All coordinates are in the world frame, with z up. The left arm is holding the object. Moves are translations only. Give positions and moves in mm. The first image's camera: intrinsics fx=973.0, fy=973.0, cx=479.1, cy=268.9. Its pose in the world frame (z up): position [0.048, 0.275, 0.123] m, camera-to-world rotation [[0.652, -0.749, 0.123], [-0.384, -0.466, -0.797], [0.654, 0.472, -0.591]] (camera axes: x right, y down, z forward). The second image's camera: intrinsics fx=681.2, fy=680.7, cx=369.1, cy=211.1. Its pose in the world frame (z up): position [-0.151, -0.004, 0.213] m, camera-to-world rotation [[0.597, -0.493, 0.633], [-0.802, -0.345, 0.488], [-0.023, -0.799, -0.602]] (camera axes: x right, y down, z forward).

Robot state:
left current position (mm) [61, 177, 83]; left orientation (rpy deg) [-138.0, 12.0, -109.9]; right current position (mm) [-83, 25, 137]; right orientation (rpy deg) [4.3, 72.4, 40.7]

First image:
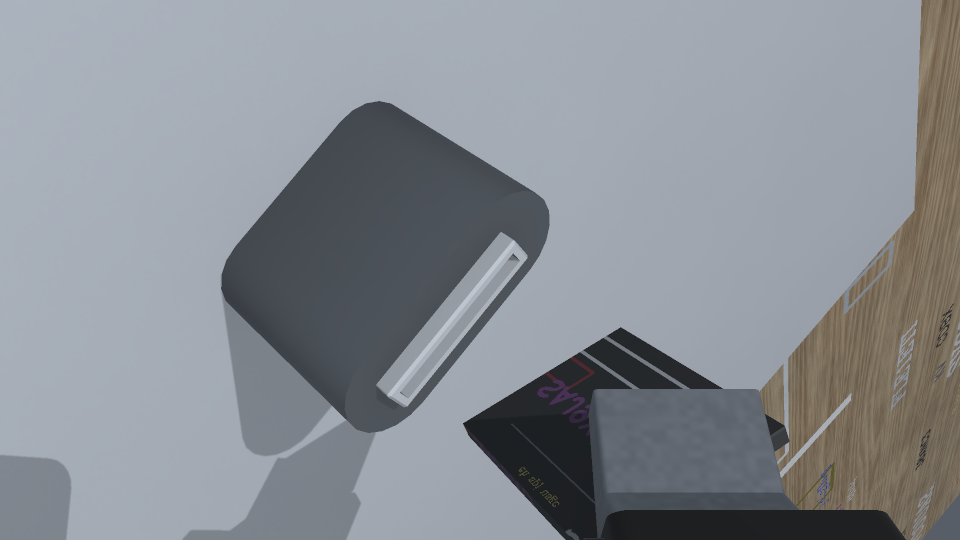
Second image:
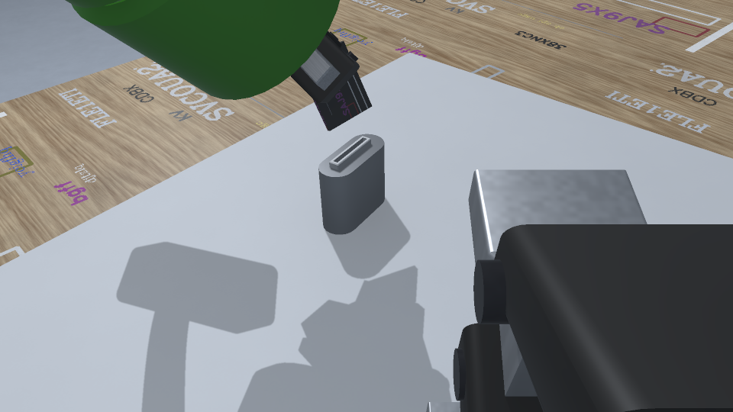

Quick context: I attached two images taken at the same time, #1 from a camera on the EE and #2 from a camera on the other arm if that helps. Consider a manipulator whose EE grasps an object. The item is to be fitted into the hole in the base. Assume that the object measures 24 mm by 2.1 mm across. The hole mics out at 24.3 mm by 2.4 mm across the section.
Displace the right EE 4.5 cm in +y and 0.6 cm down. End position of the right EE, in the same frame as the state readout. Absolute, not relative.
[-83, 70, 131]

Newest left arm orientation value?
[-138.0, 12.0, -109.9]
